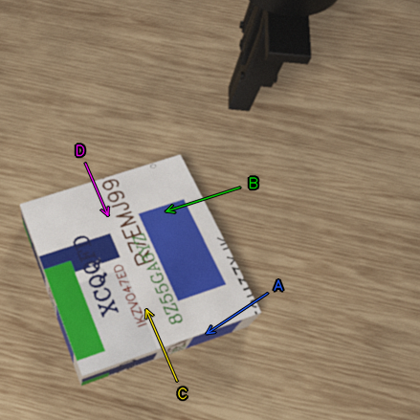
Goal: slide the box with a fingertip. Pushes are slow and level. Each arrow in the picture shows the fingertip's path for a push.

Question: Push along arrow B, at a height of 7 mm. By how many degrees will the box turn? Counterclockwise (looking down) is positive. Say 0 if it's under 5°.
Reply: 10
